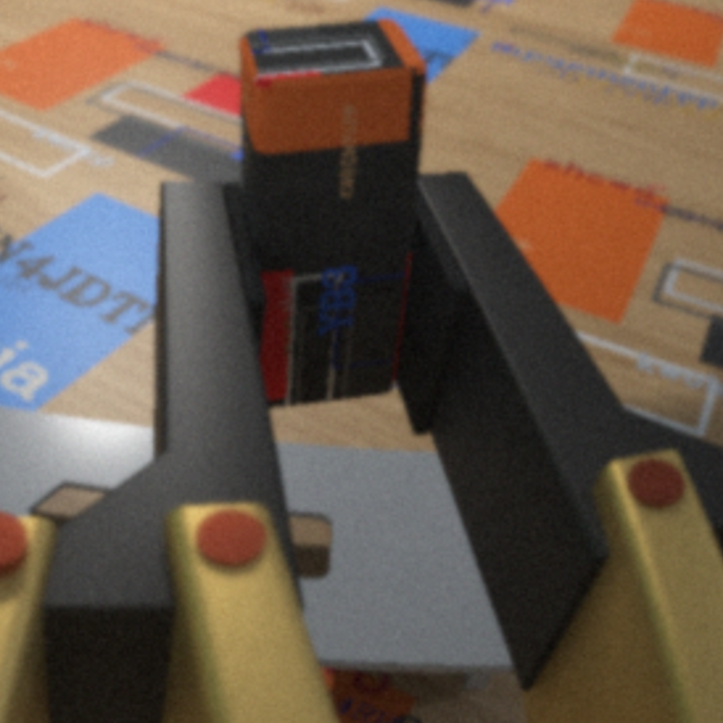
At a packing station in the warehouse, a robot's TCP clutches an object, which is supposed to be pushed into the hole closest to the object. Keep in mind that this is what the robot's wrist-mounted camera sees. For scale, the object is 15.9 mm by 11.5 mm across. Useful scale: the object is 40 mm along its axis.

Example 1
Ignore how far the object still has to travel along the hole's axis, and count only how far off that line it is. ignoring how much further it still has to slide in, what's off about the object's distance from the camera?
it's too close
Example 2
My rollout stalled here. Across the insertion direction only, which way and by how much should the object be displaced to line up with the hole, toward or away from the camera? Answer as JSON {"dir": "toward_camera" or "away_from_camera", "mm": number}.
{"dir": "away_from_camera", "mm": 8.7}
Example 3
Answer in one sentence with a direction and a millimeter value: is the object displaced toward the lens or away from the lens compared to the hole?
It is displaced 8.7 mm toward the lens.
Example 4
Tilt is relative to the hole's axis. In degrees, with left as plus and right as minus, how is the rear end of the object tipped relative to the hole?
+4°
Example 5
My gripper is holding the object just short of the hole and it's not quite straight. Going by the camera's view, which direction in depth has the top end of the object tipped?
Toward the camera
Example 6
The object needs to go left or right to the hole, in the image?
Left
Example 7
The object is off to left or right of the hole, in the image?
Right
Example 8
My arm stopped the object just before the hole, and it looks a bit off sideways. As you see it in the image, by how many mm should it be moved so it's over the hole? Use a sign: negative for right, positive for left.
+1.4 mm
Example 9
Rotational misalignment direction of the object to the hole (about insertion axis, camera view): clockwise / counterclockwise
counterclockwise
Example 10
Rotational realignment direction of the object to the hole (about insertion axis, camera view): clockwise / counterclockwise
clockwise
